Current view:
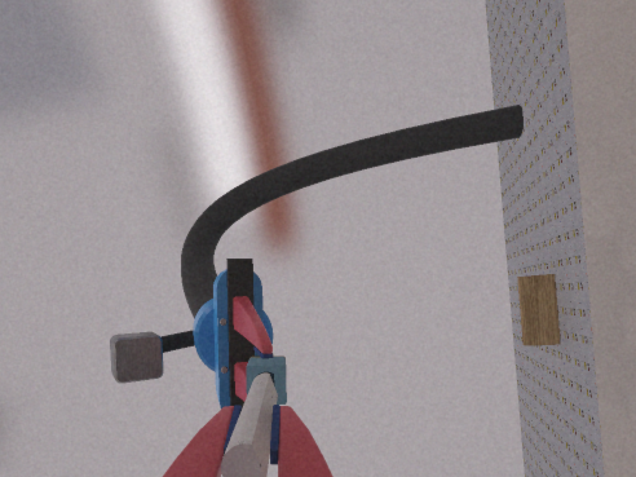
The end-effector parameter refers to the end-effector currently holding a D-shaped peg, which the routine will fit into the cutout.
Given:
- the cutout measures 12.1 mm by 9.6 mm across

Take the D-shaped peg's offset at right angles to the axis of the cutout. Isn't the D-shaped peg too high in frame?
Yes
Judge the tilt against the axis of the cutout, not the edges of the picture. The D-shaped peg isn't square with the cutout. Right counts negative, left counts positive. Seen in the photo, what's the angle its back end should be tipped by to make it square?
-2°
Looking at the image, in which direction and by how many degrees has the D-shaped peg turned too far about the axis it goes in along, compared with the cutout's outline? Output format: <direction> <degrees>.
counterclockwise 20
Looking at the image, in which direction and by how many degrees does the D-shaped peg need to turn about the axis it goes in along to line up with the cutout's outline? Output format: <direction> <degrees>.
clockwise 20
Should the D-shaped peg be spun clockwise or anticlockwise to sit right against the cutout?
clockwise
